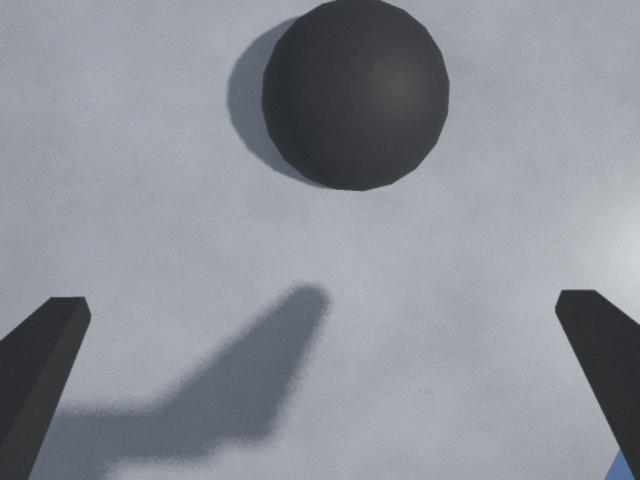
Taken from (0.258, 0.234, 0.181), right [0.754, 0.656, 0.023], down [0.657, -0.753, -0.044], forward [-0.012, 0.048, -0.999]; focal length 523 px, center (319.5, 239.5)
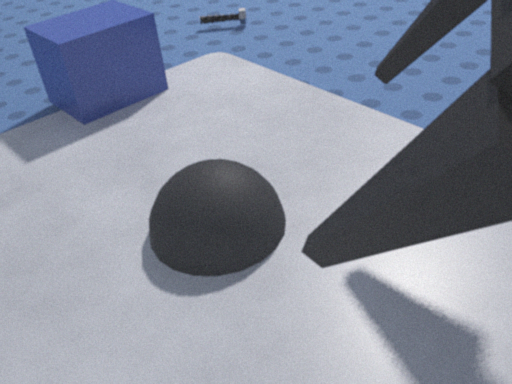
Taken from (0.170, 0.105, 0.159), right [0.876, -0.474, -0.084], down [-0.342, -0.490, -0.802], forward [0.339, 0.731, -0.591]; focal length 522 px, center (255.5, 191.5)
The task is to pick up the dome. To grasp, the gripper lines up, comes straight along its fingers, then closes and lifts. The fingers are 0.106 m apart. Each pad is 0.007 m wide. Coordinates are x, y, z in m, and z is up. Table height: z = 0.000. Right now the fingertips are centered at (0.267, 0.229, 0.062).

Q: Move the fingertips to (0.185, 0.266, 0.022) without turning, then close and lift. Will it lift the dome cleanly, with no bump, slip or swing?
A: No
